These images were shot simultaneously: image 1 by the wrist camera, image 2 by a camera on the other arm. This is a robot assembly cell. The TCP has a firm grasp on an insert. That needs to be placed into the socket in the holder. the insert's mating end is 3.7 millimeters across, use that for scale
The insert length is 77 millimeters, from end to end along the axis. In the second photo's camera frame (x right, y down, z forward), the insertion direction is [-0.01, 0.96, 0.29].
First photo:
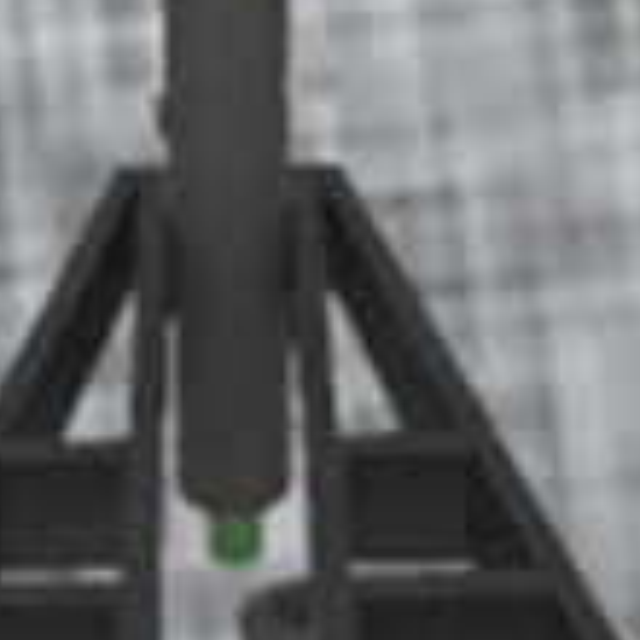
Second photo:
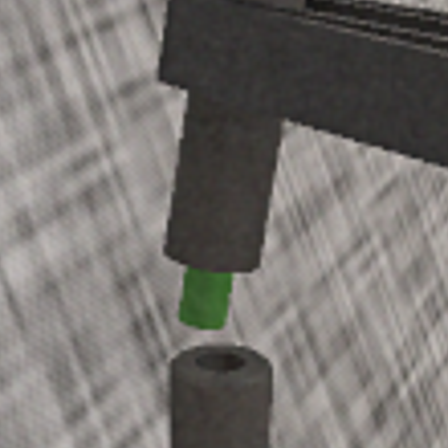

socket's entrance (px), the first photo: (301, 609)
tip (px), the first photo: (235, 548)
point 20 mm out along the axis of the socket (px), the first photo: (264, 319)
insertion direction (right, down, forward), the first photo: [0.12, 0.96, 0.25]
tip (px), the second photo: (201, 322)
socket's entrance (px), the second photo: (220, 361)
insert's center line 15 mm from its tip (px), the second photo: (232, 129)
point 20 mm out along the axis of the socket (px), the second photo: (224, 112)
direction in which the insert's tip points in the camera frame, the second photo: [-0.15, 0.96, 0.23]
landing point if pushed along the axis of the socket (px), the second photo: (200, 378)
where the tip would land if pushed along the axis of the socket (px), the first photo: (244, 613)

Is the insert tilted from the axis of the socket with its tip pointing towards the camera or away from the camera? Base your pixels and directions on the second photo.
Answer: towards

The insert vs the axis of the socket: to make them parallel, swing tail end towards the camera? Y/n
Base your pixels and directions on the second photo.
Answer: yes

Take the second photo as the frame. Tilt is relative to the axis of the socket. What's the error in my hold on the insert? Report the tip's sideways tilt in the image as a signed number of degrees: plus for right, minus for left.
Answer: -8°

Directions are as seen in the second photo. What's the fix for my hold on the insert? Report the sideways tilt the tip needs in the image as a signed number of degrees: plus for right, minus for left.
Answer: 8°

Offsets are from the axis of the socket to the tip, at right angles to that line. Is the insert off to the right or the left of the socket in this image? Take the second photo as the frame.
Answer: The left

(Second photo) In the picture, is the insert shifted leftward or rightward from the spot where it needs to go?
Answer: It's shifted leftward.

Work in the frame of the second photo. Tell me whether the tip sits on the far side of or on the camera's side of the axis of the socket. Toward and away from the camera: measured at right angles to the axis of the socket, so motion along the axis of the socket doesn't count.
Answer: camera's side

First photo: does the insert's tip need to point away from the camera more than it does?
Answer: no

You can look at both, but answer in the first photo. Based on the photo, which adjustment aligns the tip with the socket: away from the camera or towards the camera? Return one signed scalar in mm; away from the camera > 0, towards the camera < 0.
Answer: -0.4
